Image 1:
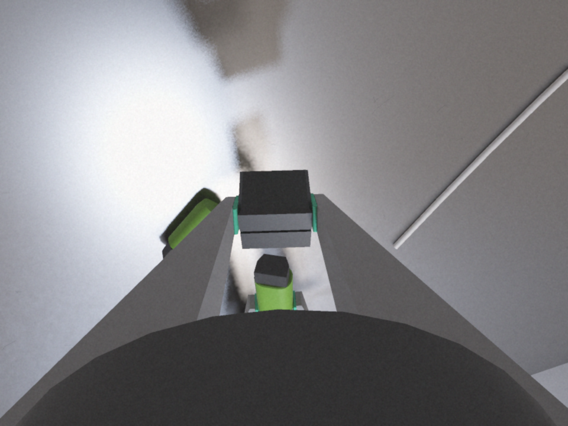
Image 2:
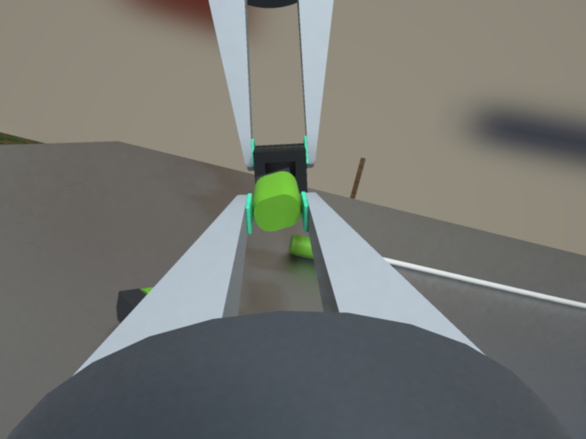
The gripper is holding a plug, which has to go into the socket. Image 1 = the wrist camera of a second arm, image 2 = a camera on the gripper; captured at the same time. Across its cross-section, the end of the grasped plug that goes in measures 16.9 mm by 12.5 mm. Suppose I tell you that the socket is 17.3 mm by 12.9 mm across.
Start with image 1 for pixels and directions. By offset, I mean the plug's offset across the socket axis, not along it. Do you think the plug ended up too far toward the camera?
Yes
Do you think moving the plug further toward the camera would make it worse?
Yes
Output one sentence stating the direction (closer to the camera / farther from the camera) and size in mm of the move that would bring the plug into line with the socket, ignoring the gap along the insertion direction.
Move it 2 mm farther from the camera.
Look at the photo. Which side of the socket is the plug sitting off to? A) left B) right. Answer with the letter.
A
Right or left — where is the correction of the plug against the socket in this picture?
Right
